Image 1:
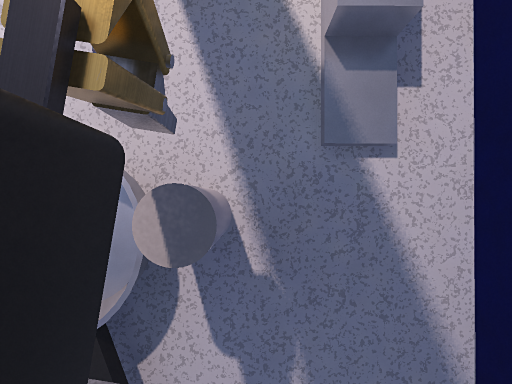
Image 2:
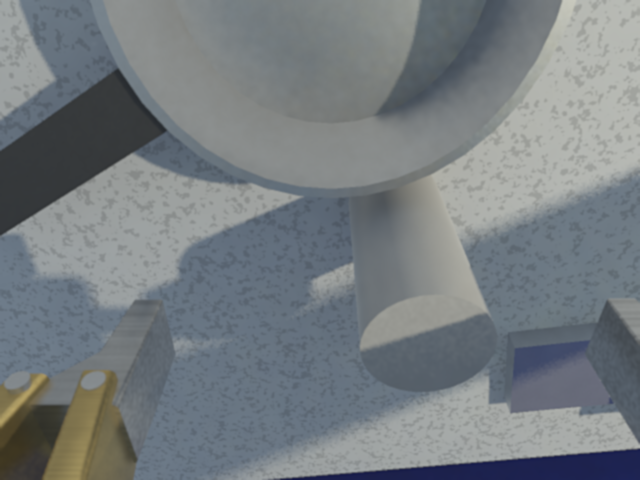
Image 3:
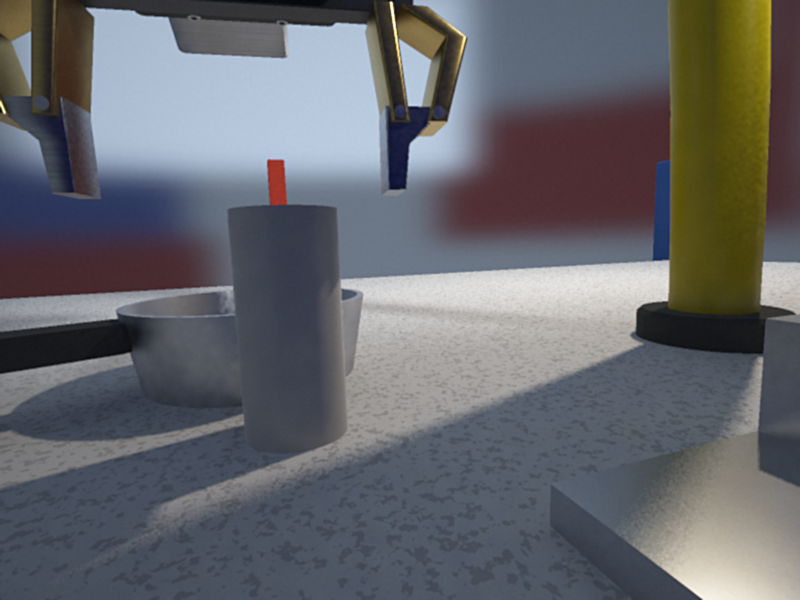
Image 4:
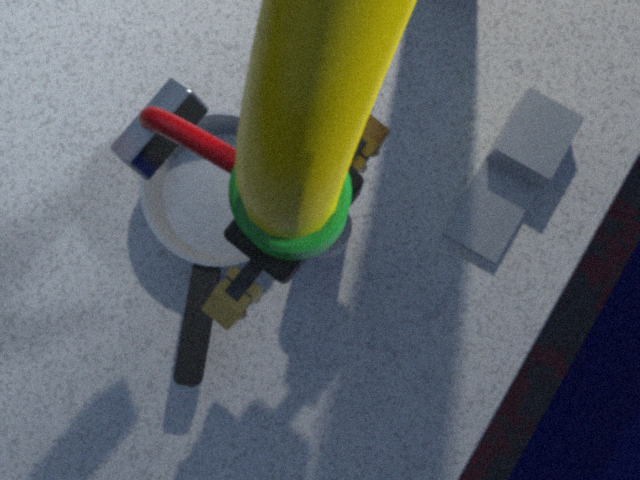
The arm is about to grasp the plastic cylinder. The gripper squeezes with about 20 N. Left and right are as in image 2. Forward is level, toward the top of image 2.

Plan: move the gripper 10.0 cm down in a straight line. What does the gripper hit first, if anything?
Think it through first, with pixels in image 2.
Path of the gripper's tip: (381, 328) to (359, 163)
Height above the table: 9.1 cm to -0.9 cm
After 7.5 cm, the body of the gripper hits the plastic cylinder at (470, 300).
Answer: The plastic cylinder
